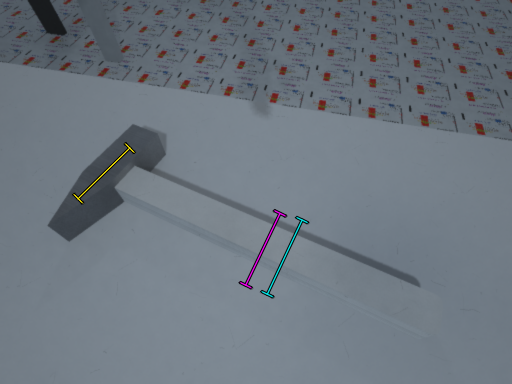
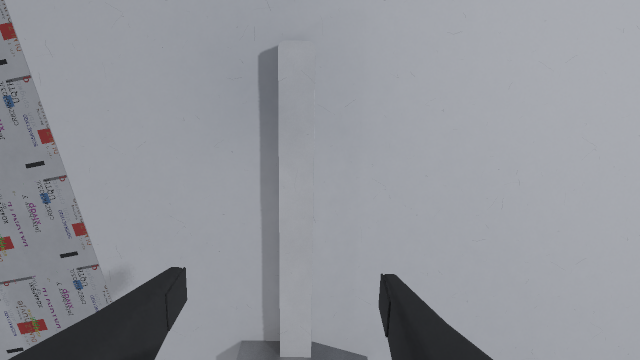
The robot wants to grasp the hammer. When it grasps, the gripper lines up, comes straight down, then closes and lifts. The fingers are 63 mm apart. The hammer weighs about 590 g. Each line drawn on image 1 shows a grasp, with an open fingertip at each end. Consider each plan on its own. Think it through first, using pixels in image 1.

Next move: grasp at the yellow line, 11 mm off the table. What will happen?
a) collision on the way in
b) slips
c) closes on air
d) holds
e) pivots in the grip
Open fingertips: (78, 198) and (129, 148)
Way in: a finger hits the hammer at (127, 137).
Answer: a

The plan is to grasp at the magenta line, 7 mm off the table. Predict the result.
Open fingertips: (245, 285) and (279, 213)
Way in: clear.
The fingers overlap it by 14 mm from their tips.
Width at the pads: 25 mm
Once gripped, the pads press on it head-on.
Weight: about 590 g
Center of mass: (134, 180), 124 mm horizontally from the middle of where it's gripped
That's more twist than the pads can resist.
Answer: It swings in the fingers, since they grip too far from its center of mass.
